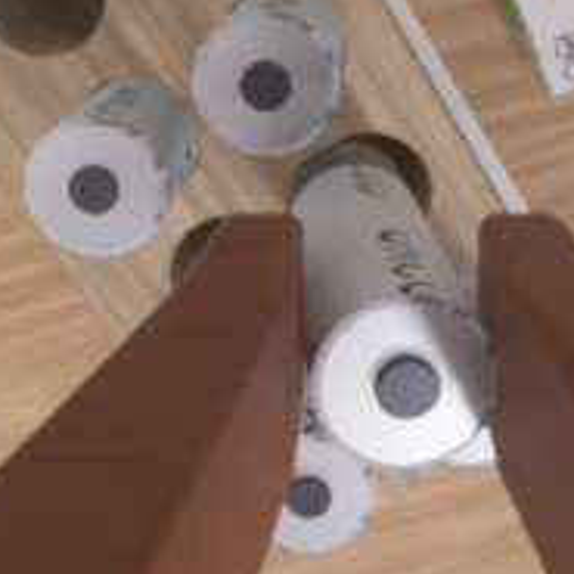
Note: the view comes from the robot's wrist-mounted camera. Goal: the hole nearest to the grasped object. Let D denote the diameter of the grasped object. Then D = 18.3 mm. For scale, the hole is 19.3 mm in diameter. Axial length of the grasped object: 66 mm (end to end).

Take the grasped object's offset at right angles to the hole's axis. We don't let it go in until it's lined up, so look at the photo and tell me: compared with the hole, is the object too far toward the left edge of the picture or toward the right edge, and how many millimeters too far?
Toward the left edge, 4 mm
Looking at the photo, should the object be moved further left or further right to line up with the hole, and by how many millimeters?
Further right, 4 mm
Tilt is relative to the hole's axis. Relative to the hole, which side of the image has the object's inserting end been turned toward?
Left
